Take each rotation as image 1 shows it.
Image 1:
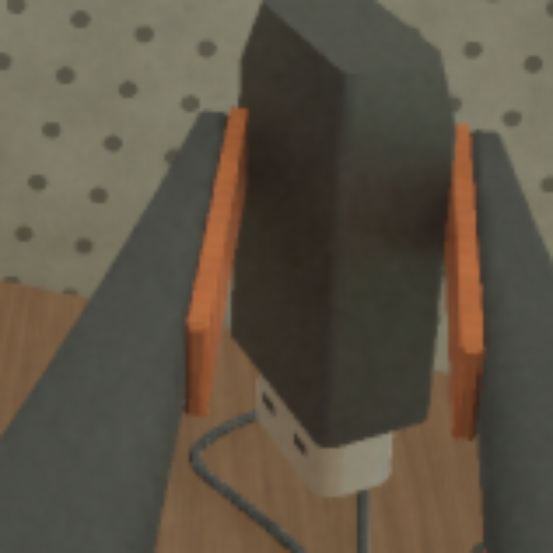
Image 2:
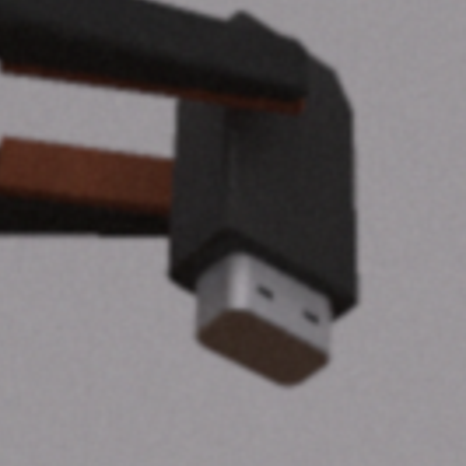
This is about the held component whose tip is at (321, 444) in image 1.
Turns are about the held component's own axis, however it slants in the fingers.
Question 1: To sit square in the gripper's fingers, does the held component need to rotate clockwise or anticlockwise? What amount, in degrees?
31 degrees clockwise
